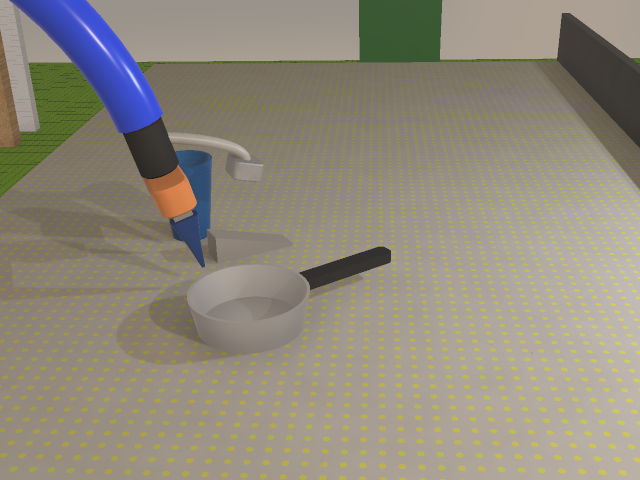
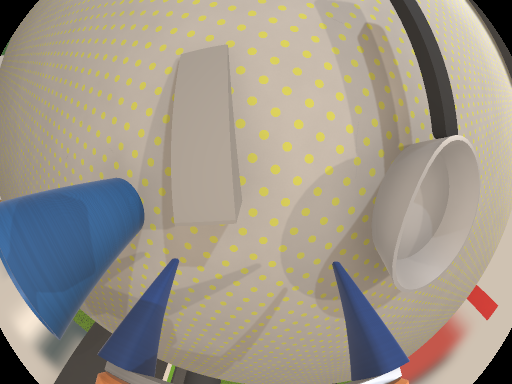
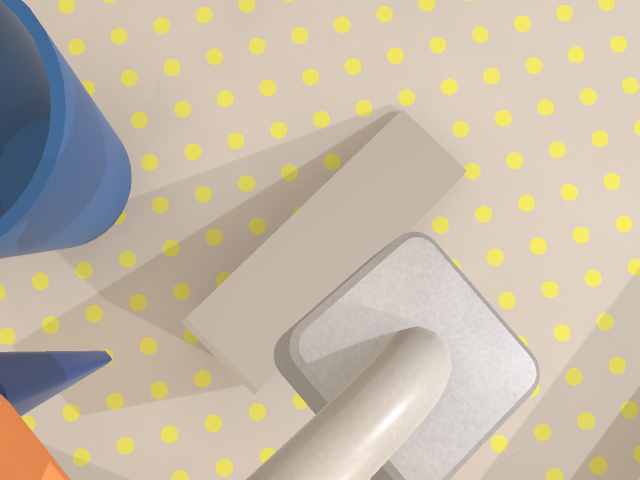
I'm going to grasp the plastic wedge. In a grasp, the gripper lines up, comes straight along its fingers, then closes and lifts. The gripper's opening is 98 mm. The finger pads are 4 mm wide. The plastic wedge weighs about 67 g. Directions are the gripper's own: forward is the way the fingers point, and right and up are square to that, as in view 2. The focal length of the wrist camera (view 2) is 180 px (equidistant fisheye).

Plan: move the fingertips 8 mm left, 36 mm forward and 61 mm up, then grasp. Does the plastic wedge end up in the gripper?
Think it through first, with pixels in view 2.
Open fingertips: (168, 148) and (325, 149)
Their height above the table: 11 mm
Way in: clear.
The fingers overlap it by 17 mm from their tips.
Width at the pads: 34 mm
Once gripped, the pads press on it about 5° from head-on.
Weight: about 67 g
Center of mass: (205, 145)
The pads can hold that.
Answer: Yes.

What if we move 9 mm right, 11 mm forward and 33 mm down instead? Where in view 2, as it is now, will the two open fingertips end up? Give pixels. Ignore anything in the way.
(204, 276) and (326, 276)

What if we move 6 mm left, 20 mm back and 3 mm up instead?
(159, 281) and (334, 287)

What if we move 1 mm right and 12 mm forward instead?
(185, 246) and (328, 249)

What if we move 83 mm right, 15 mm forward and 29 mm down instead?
(298, 272) and (393, 259)

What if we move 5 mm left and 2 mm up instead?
(171, 257) and (326, 261)

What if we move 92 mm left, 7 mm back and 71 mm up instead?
(47, 167) and (146, 154)
